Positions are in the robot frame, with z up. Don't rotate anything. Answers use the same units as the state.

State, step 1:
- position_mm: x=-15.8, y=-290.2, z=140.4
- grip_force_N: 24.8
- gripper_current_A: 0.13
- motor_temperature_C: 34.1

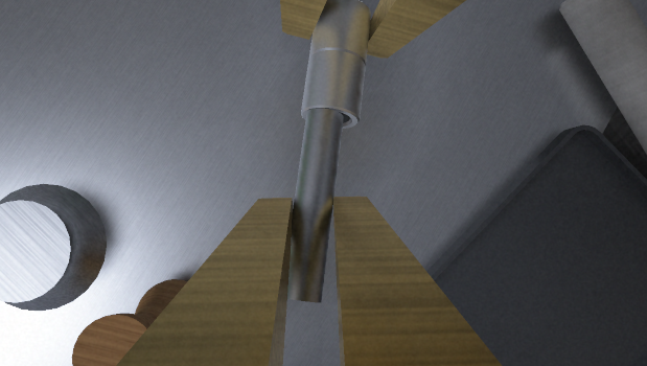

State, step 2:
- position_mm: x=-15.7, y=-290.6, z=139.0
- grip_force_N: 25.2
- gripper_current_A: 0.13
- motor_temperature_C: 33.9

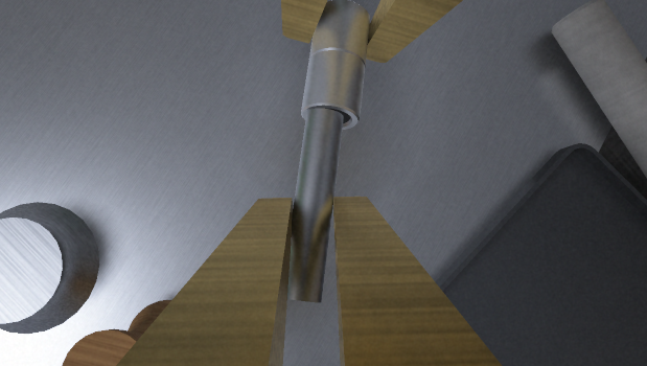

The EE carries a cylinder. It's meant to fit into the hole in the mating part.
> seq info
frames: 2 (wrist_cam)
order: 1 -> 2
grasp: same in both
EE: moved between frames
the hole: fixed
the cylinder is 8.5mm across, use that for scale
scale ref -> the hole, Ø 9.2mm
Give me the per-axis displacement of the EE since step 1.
x=0.1, y=-0.4, z=-1.4
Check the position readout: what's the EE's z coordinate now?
139.0
